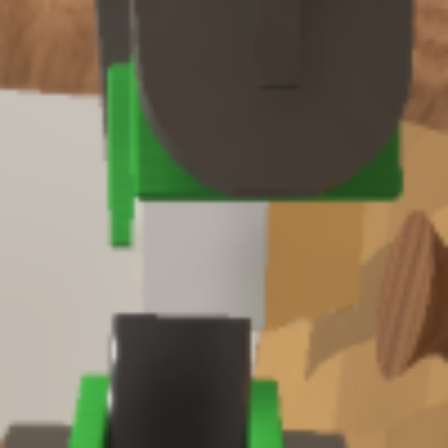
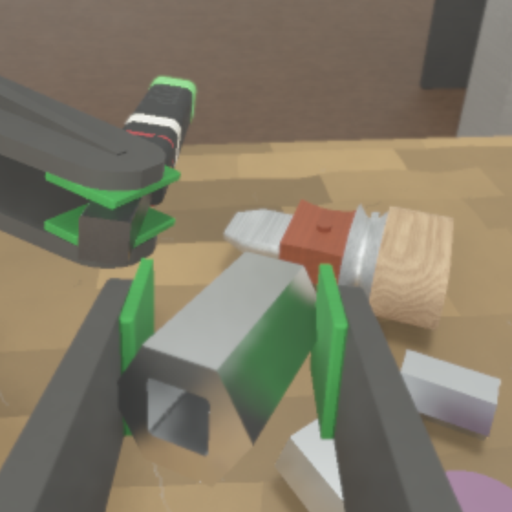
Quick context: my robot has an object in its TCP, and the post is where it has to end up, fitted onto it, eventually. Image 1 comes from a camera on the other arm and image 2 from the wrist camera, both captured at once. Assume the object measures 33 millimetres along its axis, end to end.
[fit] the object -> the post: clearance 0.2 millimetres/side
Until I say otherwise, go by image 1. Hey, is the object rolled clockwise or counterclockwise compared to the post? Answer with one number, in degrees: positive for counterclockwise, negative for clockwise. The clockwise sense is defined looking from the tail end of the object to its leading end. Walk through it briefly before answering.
Across its leading end, its midline runs from x=137, y=291 to x=344, y=286
Matched to the post, that would run from x=137, y=287 to x=346, y=290
So it's rolled about 7° counterclockwise
Final answer: +7

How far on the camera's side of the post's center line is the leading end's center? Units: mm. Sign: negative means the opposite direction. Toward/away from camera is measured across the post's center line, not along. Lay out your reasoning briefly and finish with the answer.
Image 1: leading end at x=242, y=289, post at x=181, y=320
Image 2: leading end at x=271, y=304, post at x=103, y=241
Let g be the gap along the axis, d the offset away from image 1's camera, and s the offset to the right in image 1
s ≈ 4.8 mm
In image 1 it looks 3.2 mm out along the axis: 1.0 g - 0.07 d = 3.2
In image 2 it looks 33.1 mm across the axis (right is positive): 0.95 d + 0.3 s = 33.1
Solving: g = 5.5 mm, d = 33.3 mm
Final answer: -33.3

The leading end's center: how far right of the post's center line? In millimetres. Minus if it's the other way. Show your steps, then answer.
Leading end at x=242, y=289, post at x=181, y=320
Gap along the axis ≈ 5.5 mm
Pushed straight on, it lands at x=240, y=346
Its miss has a component of 58.6 px right
Scale that way ≈ 12.13 px/mm
Offset = 58.6 / 12.13 = 4.8 mm
Final answer: +4.8

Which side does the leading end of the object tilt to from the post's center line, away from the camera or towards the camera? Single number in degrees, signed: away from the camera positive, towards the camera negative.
+25
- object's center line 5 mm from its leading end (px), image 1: x=244, y=238
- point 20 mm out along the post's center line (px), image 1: x=192, y=46
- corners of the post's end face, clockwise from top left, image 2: x=79, y=215, x=130, y=222, x=127, y=265, x=77, y=259
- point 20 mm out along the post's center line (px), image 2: x=72, y=304
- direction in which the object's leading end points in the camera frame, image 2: [0.39, -0.28, 0.88]
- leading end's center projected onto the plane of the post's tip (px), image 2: x=270, y=288

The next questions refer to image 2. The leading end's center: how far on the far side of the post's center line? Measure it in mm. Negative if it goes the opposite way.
+4.0

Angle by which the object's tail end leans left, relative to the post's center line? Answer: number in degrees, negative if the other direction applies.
+25

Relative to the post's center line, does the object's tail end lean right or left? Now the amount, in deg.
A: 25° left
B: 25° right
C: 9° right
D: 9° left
A
